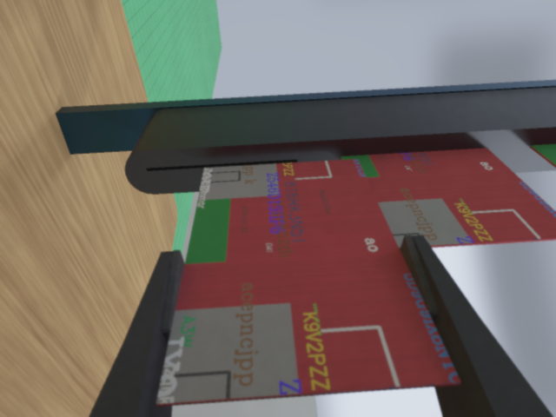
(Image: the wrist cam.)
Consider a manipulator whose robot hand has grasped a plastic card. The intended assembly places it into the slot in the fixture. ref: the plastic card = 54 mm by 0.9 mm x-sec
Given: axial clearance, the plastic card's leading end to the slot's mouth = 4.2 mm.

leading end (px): (281,164)
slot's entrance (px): (222,165)
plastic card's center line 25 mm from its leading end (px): (286,203)
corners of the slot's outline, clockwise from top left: (148,167), (294,159), (294,162), (149,171)
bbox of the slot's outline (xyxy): [148, 159, 294, 171]
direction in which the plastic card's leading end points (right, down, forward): [-0.05, -0.56, 0.82]
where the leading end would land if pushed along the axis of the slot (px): (280,158)
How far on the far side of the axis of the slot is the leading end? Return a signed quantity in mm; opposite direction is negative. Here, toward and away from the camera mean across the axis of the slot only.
-2.8
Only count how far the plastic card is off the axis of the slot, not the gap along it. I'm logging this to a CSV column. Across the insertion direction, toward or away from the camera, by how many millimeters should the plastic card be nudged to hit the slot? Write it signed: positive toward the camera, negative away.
-2.8
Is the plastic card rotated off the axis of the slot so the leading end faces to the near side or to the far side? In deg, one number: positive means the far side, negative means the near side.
0
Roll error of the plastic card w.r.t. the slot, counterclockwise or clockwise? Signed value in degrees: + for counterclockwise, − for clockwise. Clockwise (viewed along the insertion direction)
0
